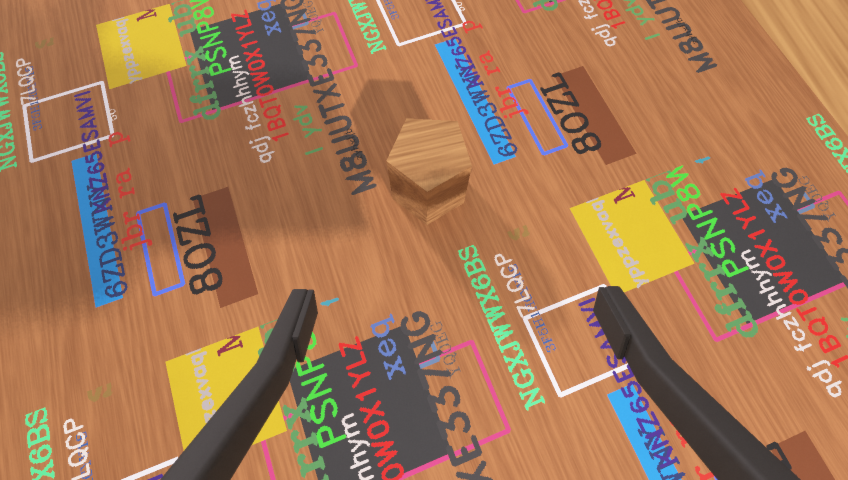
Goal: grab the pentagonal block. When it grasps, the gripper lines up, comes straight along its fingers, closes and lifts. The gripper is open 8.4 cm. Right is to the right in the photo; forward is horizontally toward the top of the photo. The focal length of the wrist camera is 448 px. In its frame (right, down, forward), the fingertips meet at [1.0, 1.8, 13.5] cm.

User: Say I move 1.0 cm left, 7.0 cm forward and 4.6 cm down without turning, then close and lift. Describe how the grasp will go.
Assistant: It's held firmly, and lifts cleanly.

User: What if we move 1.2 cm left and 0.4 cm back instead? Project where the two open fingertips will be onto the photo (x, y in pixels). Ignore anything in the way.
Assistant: [274, 315] and [556, 313]

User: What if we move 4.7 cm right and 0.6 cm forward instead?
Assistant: [473, 280] and [747, 278]

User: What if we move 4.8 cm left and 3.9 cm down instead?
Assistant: [213, 319] and [433, 317]

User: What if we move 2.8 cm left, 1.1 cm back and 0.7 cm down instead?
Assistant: [229, 340] and [501, 338]

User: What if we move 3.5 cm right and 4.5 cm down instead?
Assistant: [430, 321] and [642, 320]

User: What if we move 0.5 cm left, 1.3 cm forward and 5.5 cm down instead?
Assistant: [336, 294] and [533, 292]
